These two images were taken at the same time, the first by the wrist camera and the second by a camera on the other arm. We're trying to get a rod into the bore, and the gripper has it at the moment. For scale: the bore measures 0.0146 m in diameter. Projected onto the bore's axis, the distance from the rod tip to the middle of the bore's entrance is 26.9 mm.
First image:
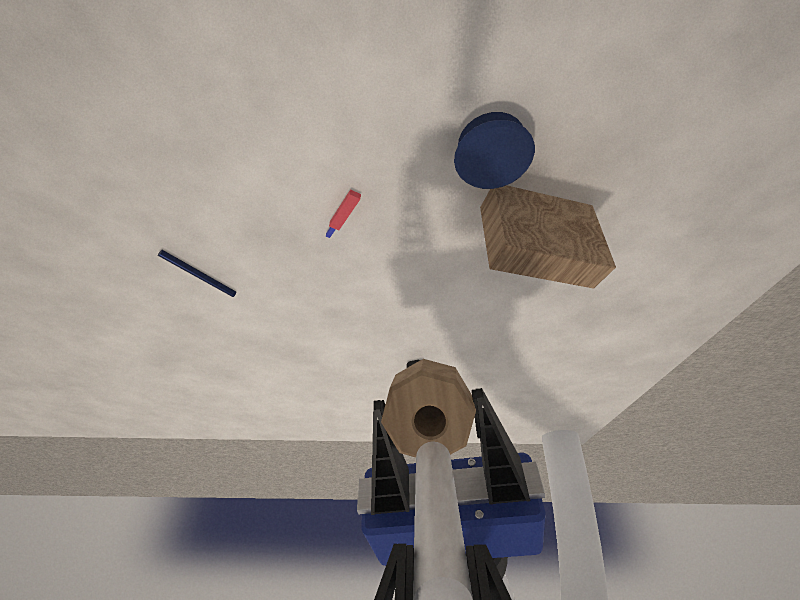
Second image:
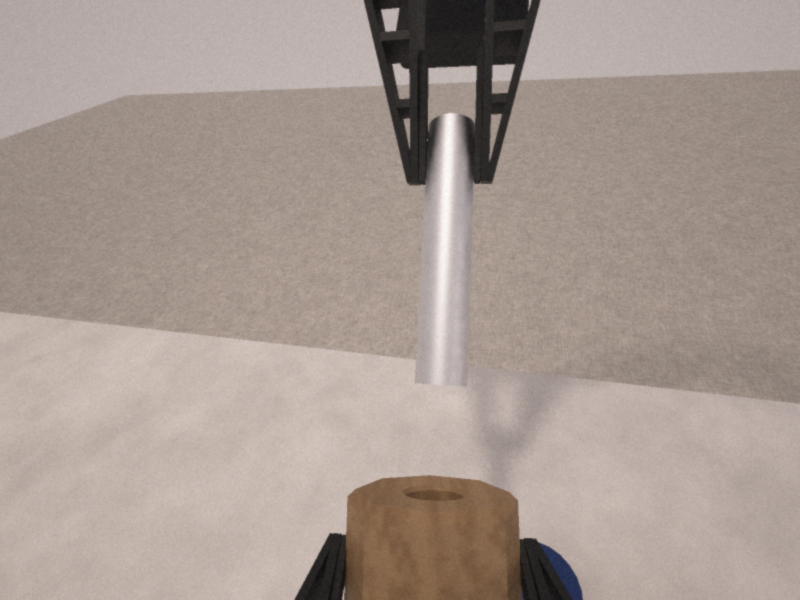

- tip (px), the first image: [433, 458]
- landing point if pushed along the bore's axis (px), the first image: [434, 431]
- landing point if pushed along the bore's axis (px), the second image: [441, 497]
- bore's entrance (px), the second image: [435, 492]
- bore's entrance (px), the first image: [429, 422]

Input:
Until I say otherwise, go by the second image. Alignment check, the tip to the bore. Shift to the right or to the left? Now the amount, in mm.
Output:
1.7 mm left

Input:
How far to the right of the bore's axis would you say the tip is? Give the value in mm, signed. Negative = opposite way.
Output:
1.7
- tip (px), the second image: [440, 384]
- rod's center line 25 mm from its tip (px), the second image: [444, 289]
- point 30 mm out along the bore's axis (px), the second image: [434, 373]

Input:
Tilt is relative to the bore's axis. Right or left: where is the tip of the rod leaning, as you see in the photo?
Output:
left

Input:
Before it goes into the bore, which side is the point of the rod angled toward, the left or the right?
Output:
It's angled toward the left.
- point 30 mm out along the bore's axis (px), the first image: [427, 450]

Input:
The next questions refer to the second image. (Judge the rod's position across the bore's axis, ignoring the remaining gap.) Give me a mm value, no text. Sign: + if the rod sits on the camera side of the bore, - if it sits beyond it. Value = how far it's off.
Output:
4.8

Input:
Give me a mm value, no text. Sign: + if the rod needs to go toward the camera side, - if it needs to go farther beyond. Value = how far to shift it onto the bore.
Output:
-4.8
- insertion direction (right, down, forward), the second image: [-0.01, 0.98, -0.20]
